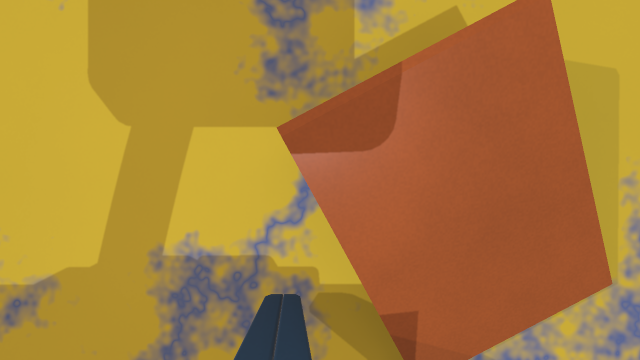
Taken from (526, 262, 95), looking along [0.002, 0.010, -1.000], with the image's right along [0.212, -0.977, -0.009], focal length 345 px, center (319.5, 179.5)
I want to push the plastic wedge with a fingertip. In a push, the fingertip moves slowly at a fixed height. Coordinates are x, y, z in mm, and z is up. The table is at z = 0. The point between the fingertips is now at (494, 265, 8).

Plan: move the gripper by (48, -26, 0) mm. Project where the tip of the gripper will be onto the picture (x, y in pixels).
(425, 138)

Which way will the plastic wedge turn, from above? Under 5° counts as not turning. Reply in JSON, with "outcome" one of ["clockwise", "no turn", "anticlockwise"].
{"outcome": "clockwise"}
